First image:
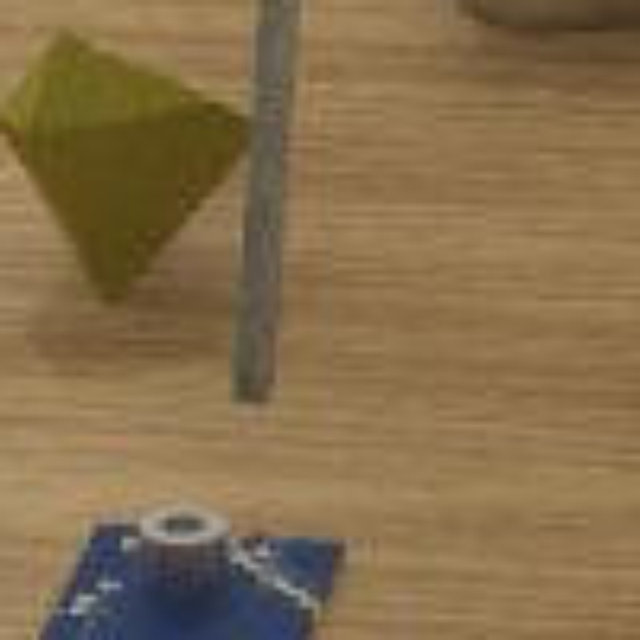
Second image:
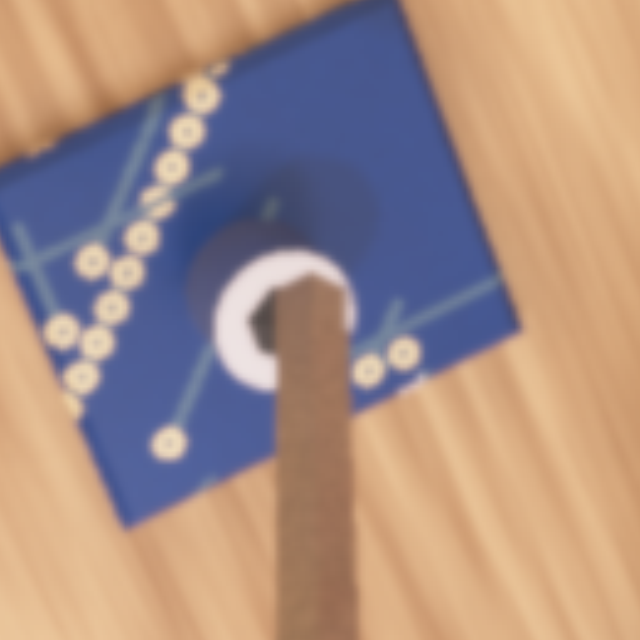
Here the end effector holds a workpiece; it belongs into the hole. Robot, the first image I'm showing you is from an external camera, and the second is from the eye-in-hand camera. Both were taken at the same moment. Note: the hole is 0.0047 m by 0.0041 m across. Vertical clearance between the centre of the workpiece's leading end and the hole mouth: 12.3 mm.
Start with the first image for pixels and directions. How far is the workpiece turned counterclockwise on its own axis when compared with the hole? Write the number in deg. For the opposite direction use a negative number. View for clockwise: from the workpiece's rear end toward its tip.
-19.7

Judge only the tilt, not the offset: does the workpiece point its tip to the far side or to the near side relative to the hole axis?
Near side

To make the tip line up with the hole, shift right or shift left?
Left

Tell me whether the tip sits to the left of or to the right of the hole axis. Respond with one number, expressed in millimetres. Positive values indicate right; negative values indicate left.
6.3

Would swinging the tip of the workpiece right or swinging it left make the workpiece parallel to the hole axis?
Right

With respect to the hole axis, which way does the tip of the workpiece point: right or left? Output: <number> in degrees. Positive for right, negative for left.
-4.3

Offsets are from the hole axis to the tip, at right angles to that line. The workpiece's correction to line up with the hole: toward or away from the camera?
Away

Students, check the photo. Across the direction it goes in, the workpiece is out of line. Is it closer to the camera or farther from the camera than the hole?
Closer
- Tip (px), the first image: (252, 403)
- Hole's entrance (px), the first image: (182, 524)
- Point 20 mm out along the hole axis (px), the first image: (180, 319)
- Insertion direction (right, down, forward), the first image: [0.01, 0.88, 0.47]
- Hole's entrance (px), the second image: (285, 321)
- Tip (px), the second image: (311, 303)
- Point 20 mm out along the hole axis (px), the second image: (410, 461)
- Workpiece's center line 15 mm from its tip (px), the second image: (313, 450)
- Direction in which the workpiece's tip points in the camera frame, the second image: [0.00, -0.35, 0.94]
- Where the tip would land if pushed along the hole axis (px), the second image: (240, 226)
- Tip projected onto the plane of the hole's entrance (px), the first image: (252, 528)
